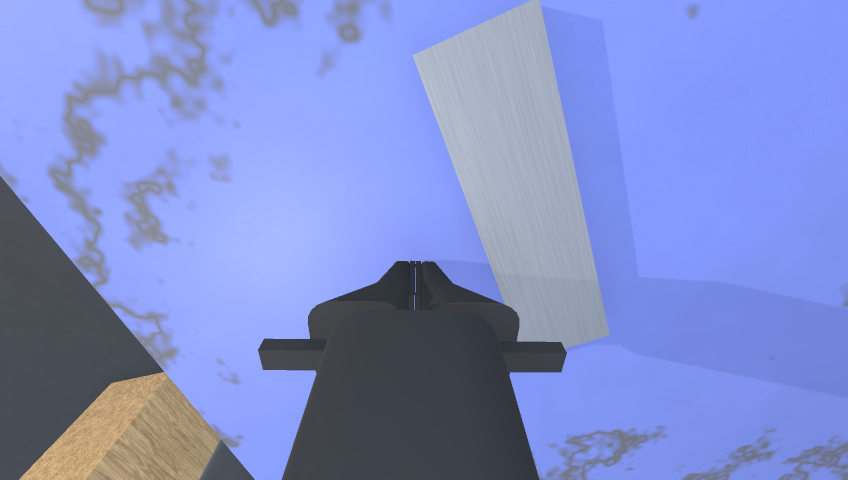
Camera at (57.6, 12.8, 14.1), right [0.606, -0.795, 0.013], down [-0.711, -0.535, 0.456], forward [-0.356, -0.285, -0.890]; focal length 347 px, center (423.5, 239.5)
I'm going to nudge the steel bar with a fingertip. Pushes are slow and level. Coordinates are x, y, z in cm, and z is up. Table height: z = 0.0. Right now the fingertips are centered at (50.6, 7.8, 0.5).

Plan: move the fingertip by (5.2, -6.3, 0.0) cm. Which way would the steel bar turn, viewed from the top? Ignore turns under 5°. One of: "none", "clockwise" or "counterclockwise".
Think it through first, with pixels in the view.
The push goes from (415, 271) to (591, 264).
In the view, it goes mostly right.
The center of mass is at (526, 217).
The push's line passes below the center of mass.
Pushing right, below the center of mass, turns it counterclockwise.
Answer: counterclockwise

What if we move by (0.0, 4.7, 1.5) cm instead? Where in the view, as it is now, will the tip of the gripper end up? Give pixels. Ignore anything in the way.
(316, 229)

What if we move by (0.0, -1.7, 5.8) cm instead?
(454, 391)

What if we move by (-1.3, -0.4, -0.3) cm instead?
(406, 291)
